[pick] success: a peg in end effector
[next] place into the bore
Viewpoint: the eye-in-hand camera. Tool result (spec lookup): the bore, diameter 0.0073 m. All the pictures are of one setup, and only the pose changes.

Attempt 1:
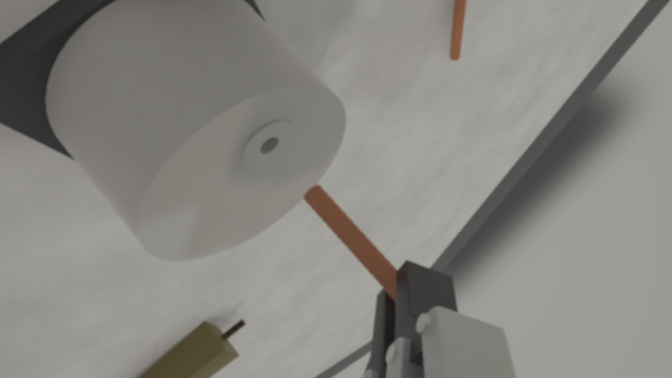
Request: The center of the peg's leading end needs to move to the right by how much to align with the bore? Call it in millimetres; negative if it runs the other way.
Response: 0
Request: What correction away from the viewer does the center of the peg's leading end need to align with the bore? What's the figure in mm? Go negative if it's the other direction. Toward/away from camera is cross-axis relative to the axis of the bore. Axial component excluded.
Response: 0
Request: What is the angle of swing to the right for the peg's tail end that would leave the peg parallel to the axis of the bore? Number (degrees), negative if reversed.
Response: 0.0
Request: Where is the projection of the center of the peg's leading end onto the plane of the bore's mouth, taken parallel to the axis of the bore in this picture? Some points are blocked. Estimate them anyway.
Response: (269, 145)
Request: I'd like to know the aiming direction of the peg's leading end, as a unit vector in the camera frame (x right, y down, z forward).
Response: [-0.67, -0.72, 0.19]

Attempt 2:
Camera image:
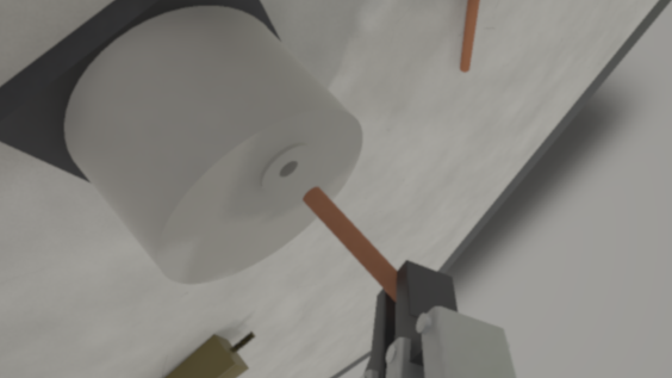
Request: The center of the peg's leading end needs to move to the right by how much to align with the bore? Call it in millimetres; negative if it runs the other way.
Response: 0
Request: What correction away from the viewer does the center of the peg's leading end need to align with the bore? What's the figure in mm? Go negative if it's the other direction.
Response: 0
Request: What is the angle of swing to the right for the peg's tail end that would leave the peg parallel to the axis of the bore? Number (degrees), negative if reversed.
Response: -0.3
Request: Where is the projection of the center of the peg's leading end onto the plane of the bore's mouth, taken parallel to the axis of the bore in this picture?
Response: (288, 169)
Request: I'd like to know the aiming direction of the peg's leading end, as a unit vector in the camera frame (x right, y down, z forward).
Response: [-0.68, -0.71, 0.19]
